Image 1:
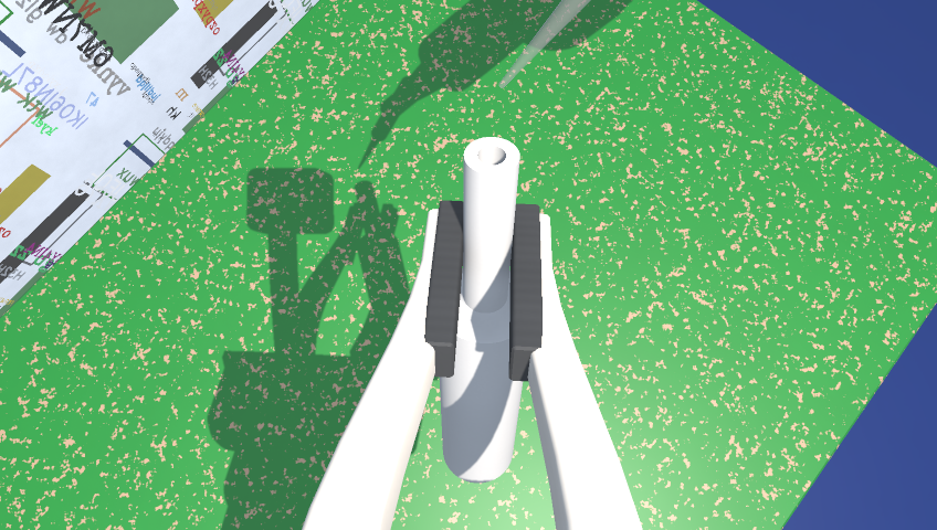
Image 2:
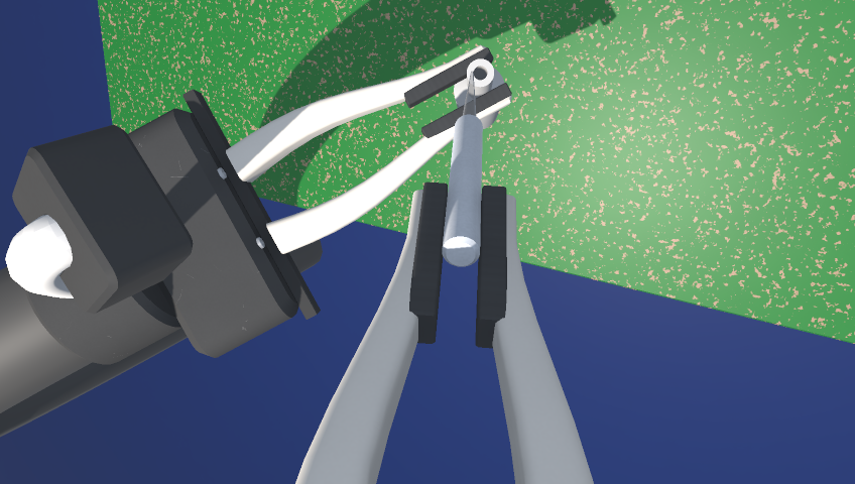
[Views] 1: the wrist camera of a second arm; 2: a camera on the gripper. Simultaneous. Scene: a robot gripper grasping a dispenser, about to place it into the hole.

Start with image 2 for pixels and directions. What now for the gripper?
Swing the dispenser's back end 30° up in the image, pivoting on its tip. Shift the dispenser 3 mm right and 3 mm up in the image. Then push it straight in.
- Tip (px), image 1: (501, 85)
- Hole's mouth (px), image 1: (491, 155)
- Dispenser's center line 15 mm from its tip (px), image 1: (547, 32)
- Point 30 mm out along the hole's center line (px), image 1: (498, 17)
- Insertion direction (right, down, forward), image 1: [-0.01, 0.63, 0.78]
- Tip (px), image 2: (472, 72)
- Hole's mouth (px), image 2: (480, 72)
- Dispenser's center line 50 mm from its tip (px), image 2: (468, 132)
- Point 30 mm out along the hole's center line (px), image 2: (481, 58)
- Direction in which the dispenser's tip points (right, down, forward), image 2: [0.08, -0.59, 0.80]
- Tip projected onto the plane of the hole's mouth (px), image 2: (472, 80)
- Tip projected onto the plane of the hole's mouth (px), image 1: (496, 170)
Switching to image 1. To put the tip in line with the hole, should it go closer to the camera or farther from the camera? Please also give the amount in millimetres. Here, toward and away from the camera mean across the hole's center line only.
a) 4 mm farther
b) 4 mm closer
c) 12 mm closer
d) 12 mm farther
a
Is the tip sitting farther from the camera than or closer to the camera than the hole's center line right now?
Closer
